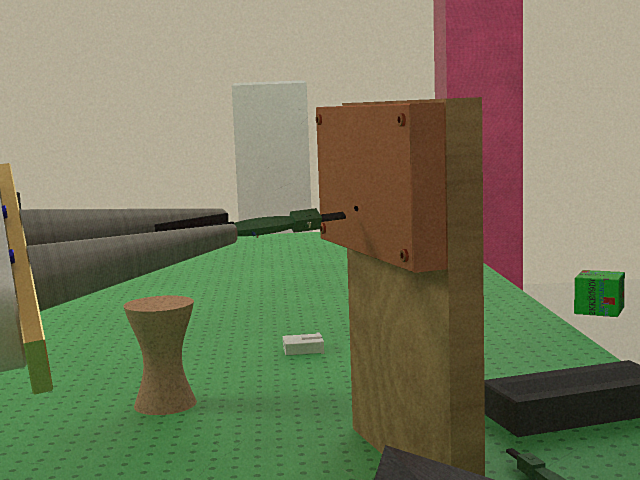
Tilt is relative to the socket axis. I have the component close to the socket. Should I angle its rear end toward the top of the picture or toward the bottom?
Top
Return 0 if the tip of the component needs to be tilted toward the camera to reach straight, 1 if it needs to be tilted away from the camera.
0
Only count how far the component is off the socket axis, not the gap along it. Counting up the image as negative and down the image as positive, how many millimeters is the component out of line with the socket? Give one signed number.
+2 mm
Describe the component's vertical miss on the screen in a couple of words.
Too far down
